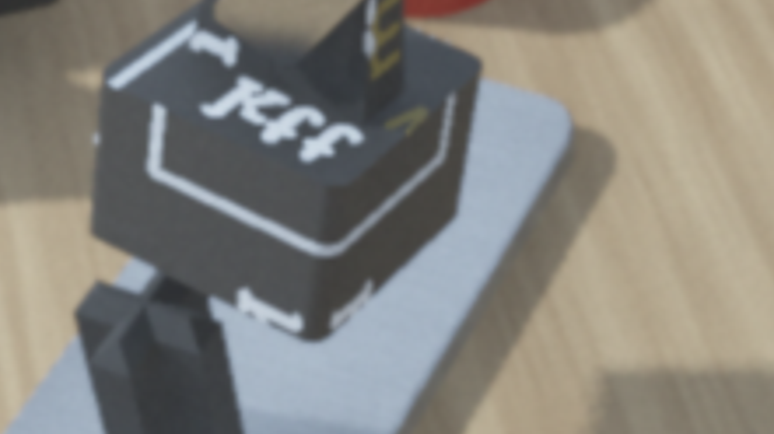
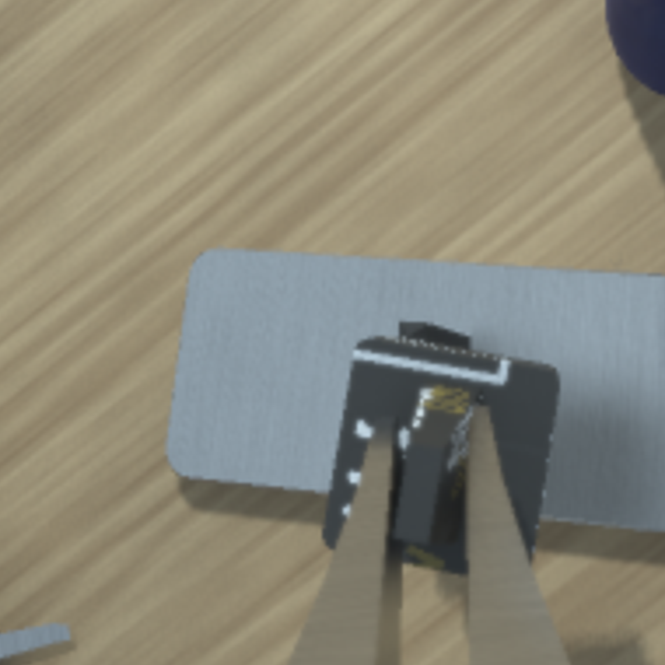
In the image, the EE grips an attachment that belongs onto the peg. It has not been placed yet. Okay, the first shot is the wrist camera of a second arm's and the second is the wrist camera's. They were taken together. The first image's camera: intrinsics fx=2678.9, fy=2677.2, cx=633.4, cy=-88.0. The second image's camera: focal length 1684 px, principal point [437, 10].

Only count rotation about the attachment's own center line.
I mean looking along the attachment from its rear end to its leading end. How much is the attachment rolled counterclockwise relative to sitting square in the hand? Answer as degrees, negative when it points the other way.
-16

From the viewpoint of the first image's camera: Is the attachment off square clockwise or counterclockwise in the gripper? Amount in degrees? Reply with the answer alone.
16° clockwise

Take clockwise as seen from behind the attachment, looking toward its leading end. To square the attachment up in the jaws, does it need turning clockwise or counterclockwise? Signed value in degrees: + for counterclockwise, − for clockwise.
+16

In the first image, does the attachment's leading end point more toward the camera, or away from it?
away
